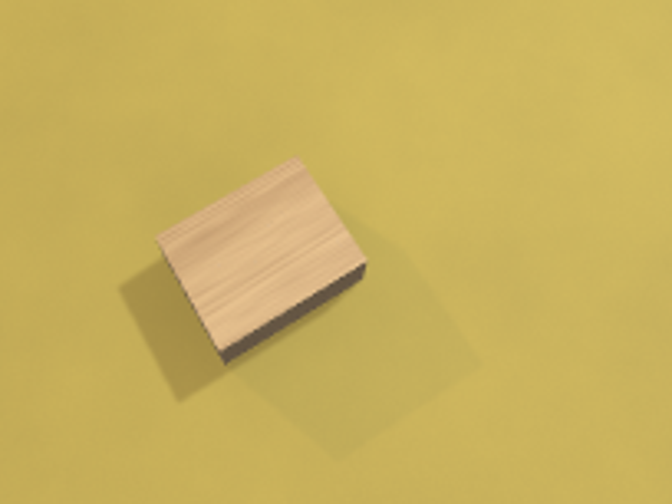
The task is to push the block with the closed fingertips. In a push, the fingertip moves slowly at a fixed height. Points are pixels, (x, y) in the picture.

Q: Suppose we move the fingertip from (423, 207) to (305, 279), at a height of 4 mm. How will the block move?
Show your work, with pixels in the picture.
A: In the picture, it goes mostly left.
The center of mass is at (261, 258). Projected to the push's height, it's at (262, 263).
The push's line passes below the center of mass.
Pushing left, below the center of mass, turns it clockwise.
Answer: It slides, and turns clockwise by about 25° (seen from above).
